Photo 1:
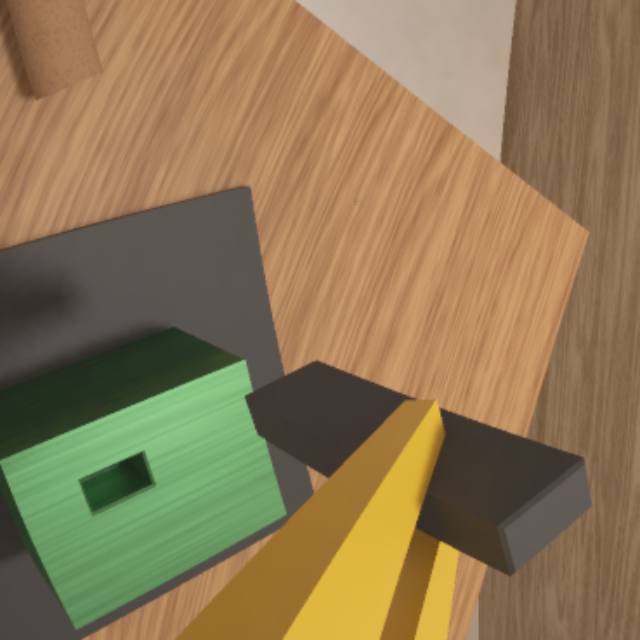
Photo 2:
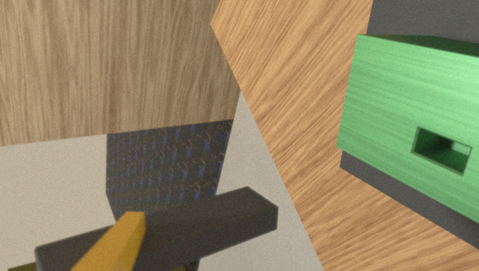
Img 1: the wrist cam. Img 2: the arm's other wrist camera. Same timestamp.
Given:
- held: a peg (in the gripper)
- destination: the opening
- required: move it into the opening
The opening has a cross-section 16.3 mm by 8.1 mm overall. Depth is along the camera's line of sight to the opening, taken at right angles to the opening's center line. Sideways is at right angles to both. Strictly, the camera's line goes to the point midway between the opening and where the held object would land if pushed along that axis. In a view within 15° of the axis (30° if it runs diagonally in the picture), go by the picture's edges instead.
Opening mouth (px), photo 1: (118, 483)
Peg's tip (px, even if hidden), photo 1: (285, 396)
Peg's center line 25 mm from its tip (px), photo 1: (363, 434)
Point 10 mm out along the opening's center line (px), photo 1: (134, 499)
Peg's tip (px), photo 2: (263, 206)
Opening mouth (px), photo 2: (439, 150)
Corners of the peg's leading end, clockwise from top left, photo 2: (249, 187), (278, 207), (277, 226), (249, 205)
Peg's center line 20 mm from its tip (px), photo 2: (208, 224)
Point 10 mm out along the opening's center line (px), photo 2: (418, 155)
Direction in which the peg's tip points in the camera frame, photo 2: [0.82, -0.15, 0.55]
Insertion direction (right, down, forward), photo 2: [0.85, -0.12, 0.51]
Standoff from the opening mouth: 44.2 mm
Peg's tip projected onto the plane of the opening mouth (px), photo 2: (359, 180)
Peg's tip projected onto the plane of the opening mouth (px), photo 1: (185, 347)

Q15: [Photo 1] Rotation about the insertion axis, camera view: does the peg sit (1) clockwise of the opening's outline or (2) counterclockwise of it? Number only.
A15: 2

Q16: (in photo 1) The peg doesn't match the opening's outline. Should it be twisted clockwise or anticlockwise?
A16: clockwise

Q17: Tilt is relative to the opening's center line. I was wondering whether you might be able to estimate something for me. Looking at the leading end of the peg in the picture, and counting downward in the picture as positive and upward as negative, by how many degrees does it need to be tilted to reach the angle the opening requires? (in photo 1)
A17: +2.0°

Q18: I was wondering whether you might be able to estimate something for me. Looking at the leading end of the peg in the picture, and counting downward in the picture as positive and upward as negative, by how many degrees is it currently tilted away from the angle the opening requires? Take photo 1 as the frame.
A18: -2.0°

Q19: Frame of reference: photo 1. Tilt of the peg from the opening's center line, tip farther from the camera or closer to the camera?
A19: Farther

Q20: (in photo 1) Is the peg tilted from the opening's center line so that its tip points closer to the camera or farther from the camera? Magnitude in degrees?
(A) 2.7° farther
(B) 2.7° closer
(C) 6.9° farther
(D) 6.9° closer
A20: A
